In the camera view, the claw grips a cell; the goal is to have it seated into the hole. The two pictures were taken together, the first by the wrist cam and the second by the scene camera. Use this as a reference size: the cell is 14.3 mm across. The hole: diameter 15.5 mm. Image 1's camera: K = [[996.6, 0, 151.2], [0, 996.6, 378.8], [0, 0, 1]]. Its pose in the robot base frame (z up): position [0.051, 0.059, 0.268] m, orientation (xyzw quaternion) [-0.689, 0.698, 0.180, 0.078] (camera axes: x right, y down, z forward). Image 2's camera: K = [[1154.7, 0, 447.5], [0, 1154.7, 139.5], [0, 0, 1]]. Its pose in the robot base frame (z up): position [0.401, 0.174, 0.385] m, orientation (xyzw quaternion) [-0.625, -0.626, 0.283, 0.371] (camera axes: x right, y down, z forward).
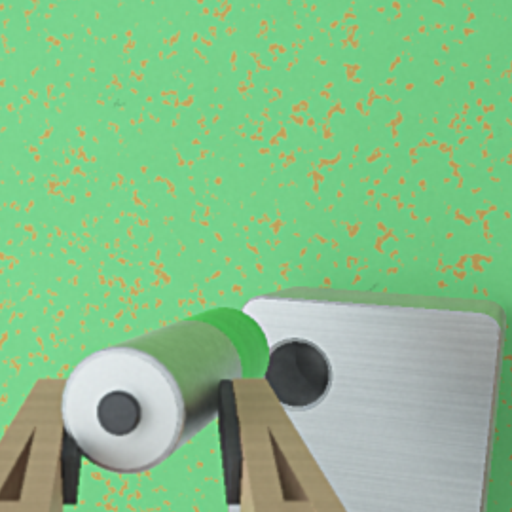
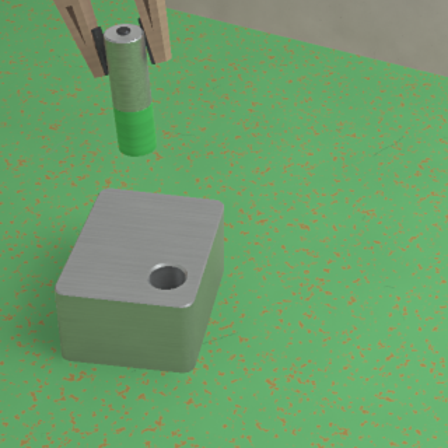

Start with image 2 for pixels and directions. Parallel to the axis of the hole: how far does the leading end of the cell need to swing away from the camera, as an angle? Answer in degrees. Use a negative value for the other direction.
1
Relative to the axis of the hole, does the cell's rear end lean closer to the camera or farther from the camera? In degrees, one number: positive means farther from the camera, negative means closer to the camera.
1
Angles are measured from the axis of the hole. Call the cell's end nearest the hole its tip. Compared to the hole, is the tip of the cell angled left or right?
Right.
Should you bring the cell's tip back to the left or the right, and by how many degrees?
The left, 3°
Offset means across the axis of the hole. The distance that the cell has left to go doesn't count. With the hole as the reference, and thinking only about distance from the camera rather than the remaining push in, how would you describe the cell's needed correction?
Further from the camera
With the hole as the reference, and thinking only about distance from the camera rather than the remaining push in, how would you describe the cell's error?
Closer to the camera than the target
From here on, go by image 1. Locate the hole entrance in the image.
[295, 375]
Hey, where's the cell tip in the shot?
[224, 352]
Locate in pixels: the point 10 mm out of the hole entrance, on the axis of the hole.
[285, 381]
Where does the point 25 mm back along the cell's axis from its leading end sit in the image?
[182, 376]
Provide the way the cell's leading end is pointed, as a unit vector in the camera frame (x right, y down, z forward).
[0.30, -0.16, 0.94]
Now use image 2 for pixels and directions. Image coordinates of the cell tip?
[137, 146]
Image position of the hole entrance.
[167, 276]
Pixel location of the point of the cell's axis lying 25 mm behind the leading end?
[131, 91]
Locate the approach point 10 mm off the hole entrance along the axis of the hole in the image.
[166, 258]
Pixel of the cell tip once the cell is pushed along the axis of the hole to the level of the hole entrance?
[145, 298]
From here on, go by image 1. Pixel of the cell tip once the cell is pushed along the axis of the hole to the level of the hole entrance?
[324, 311]
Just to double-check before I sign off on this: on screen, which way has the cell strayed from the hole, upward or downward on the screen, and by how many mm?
Upward, 15 mm
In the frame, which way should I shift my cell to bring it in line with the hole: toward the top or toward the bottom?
bottom
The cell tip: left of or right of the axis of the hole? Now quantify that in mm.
6 mm right
